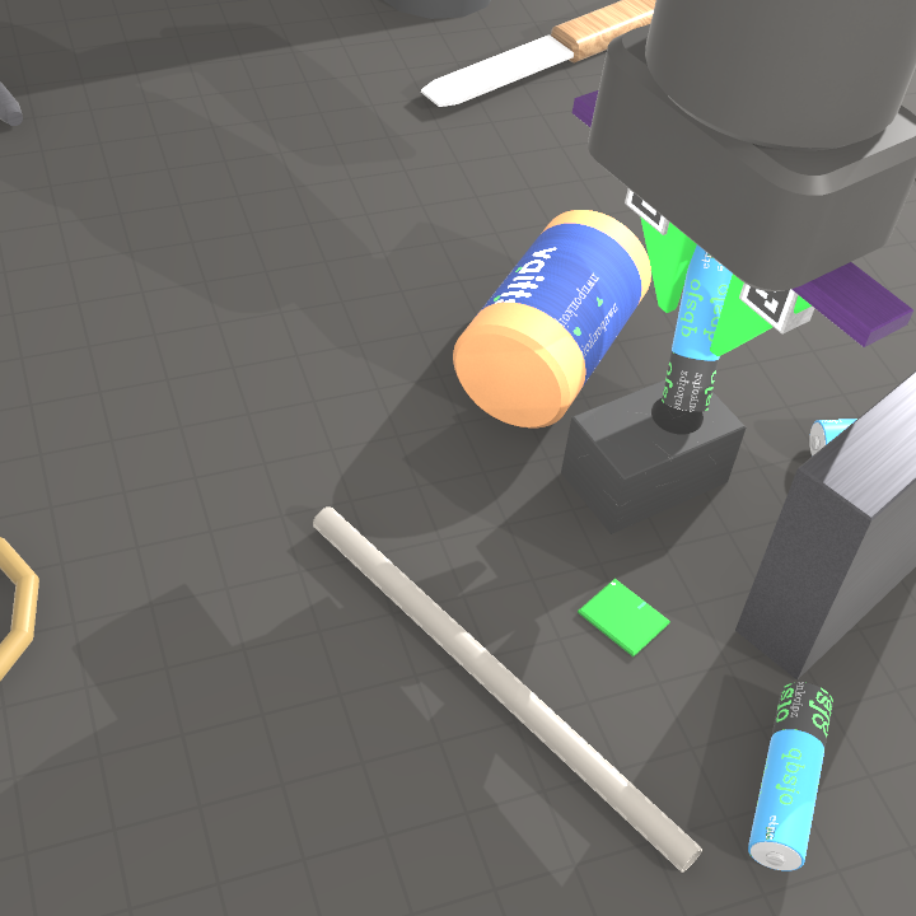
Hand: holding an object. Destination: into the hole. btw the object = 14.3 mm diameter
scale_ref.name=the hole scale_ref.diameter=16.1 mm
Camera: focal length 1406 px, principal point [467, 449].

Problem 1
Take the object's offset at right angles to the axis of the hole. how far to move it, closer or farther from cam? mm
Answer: farther, 1.1 mm
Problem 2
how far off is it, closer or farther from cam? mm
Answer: closer, 1.1 mm
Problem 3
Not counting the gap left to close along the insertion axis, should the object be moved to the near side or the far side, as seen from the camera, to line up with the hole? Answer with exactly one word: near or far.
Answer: far
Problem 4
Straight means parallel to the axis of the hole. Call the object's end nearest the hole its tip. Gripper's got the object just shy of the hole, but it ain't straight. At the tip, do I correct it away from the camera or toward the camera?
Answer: Away
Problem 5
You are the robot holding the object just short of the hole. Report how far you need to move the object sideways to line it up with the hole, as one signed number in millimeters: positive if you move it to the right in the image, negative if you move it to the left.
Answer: -1.4 mm
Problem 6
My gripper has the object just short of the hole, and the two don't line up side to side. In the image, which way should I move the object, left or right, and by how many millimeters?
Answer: Left, 1.4 mm
